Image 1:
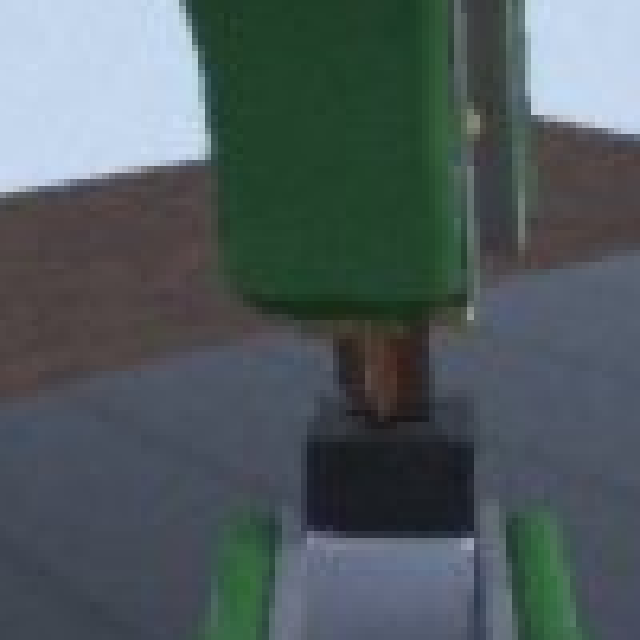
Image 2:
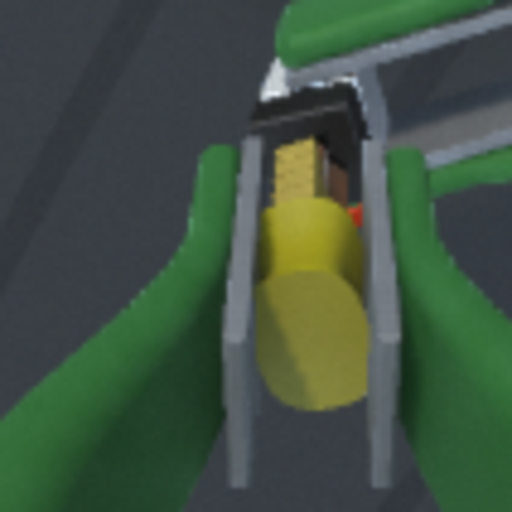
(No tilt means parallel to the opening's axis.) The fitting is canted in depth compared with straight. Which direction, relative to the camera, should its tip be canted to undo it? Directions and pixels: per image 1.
Toward the camera

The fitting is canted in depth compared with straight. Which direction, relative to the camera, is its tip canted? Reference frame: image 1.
Away from the camera
